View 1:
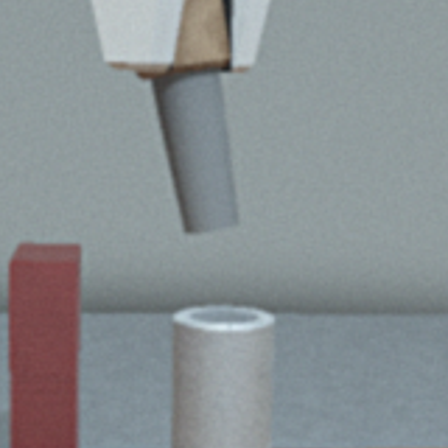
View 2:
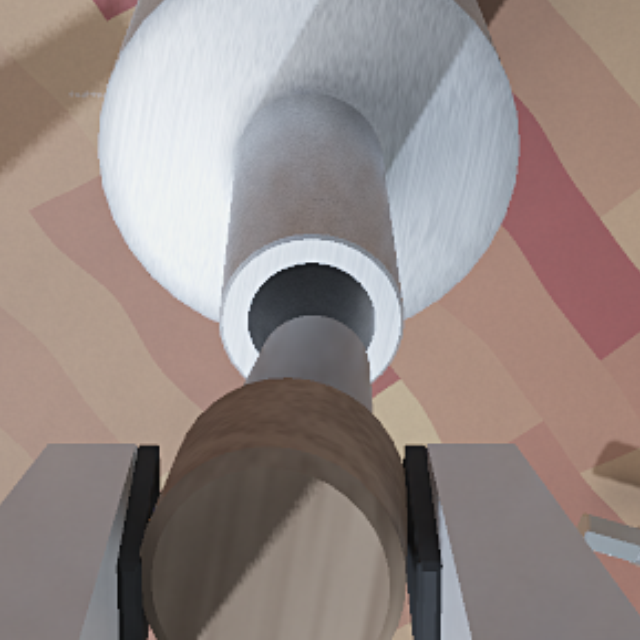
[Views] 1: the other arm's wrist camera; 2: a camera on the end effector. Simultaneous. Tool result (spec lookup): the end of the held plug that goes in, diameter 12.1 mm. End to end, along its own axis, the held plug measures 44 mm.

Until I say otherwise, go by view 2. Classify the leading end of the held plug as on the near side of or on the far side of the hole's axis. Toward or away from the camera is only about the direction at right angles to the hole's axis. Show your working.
View 2: leading end at (313, 370), hole at (311, 321)
View 1: leading end at (212, 228), hole at (223, 316)
Let g be the gap along the axis, d the offset away from view 2's camera, and s the offset to the right in view 2
s ≈ 0.1 mm
In view 2 it looks 4.3 mm out along the axis: 0.44 g + 0.9 d = 4.3
In view 1 it looks 15.6 mm out along the axis: 0.98 g - 0.1 d + 0.18 s = 15.6
Solving: g = 15.6 mm, d = -2.9 mm
Answer: Near side

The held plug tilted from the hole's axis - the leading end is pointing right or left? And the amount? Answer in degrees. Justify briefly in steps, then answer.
Leading end at (313, 370)
30 mm back along its center line: (287, 500)
If it were straight, that would be at (317, 573)
The difference has a component of 28.9 px left
At about 14.14 px/mm, that's 28.9 / 14.14 = 2.0 mm
Its back end leans asin(2.0 / 30) = 4° that way, so its leading end points right
Answer: 4° right

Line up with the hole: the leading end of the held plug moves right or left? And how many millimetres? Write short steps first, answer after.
Leading end at (313, 370), hole at (311, 321)
Gap along the axis ≈ 15.6 mm
Pushed straight in, it lands at (312, 294)
Its miss has a component of 1.3 px right
Scale that way ≈ 10.2 px/mm
Offset = 1.3 / 10.2 = 0.1 mm
Answer: 0.1 mm left

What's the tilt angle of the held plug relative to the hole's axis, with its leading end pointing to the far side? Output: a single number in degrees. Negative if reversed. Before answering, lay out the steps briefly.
Leading end at (313, 370)
30 mm back along its center line: (287, 500)
If it were straight, that would be at (317, 573)
The difference has a component of 68.9 px to the near side
At about 12.46 px/mm, that's 68.9 / 12.46 = 5.5 mm
Its back end leans asin(5.5 / 30) = 11° that way, so its leading end points to the far side
Answer: +11
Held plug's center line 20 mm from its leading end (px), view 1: (192, 117)
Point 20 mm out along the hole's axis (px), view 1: (226, 205)
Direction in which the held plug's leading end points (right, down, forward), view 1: [0.17, 0.98, 0.14]
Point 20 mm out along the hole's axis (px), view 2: (313, 425)
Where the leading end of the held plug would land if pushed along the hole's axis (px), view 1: (210, 314)

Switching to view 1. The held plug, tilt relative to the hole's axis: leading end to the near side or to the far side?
Near side

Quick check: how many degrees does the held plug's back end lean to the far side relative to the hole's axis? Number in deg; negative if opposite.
+2
